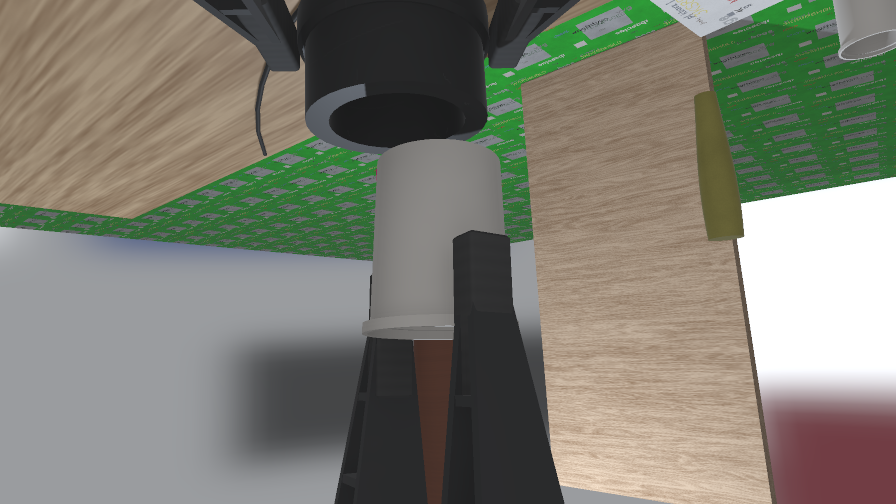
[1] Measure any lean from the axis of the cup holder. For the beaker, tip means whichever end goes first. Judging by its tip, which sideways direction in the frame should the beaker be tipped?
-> Left
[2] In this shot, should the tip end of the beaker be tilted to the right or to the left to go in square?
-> It should be tilted to the left.
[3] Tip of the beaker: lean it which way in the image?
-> Left
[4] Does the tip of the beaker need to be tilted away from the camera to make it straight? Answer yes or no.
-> no
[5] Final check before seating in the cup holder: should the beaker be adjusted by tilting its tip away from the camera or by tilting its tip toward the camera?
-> It should be adjusted by tilting its tip 5° toward the camera.
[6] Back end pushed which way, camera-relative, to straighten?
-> Away from the camera.
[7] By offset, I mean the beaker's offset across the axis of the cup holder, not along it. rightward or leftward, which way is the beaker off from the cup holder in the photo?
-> rightward
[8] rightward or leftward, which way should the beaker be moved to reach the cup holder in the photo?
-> leftward
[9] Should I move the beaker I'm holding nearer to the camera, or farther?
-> I should move it nearer.
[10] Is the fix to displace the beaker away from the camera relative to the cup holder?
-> No
